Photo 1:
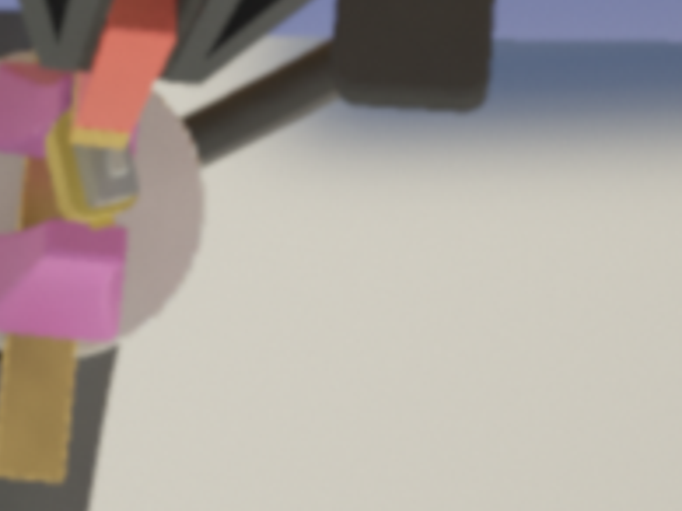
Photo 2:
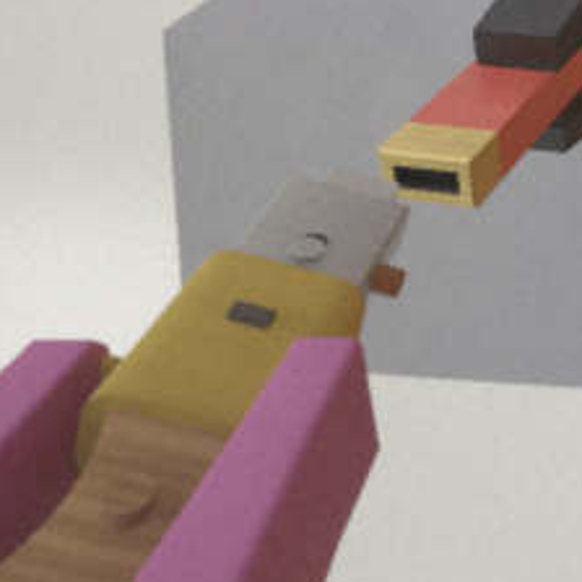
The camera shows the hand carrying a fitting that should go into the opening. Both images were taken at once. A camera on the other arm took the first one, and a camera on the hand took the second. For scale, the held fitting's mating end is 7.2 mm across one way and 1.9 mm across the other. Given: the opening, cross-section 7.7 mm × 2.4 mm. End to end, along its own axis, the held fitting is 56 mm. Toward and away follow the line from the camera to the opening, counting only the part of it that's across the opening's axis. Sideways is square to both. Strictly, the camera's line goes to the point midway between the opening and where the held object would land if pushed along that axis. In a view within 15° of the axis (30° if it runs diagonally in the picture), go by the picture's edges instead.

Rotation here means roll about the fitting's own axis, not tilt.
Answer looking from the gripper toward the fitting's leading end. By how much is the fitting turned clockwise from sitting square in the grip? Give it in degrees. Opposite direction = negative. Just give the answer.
19

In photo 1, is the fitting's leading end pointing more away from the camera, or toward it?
toward

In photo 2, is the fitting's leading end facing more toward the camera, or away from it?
away
